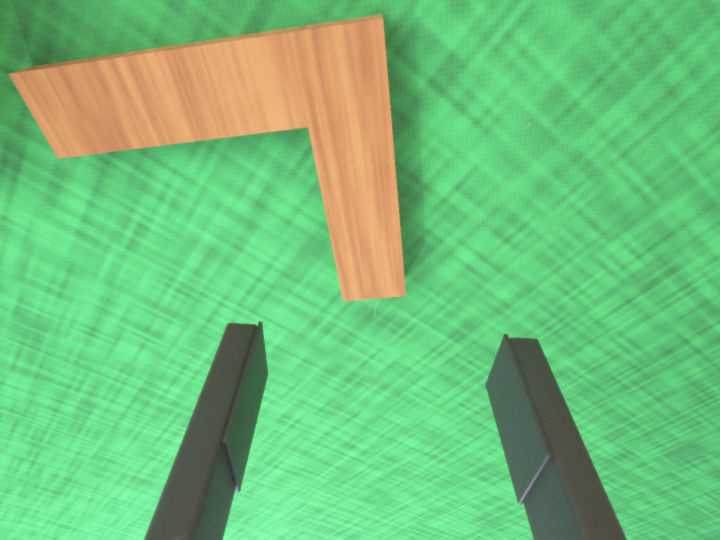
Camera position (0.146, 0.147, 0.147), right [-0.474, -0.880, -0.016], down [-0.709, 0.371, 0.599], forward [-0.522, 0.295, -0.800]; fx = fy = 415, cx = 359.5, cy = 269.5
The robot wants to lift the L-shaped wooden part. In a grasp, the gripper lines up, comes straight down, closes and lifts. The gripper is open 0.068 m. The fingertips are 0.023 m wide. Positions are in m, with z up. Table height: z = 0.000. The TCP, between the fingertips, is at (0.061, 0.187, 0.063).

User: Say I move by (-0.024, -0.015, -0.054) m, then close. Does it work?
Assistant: No.

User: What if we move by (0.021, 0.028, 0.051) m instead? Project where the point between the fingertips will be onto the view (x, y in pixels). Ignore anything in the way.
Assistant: (205, 537)

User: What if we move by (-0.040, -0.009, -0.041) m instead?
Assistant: (440, 332)

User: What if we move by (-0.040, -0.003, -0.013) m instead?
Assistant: (436, 390)

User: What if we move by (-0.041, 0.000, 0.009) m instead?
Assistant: (436, 448)

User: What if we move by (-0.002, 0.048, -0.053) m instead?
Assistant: (281, 297)

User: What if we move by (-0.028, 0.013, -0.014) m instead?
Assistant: (382, 380)

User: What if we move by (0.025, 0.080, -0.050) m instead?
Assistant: (179, 287)

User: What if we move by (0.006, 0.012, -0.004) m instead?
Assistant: (337, 345)
